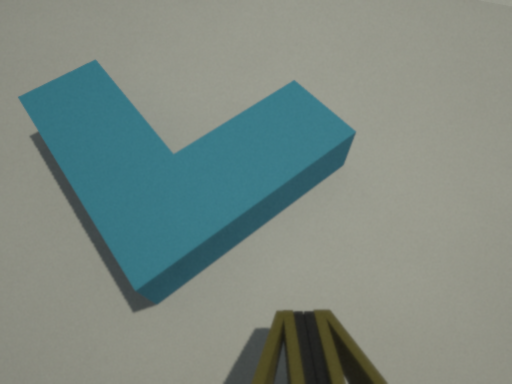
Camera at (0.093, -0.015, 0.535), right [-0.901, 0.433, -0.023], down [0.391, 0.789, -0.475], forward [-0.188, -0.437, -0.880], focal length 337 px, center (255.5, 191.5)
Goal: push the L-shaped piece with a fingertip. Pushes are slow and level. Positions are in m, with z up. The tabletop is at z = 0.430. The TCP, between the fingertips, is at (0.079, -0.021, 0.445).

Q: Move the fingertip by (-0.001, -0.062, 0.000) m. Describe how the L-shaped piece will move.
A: It slides, and turns counterclockwise by about 15° (seen from above).

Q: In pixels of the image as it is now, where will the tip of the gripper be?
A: (212, 141)

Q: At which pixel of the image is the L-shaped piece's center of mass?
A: (176, 165)

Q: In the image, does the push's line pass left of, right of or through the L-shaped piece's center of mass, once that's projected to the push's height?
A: Right of it
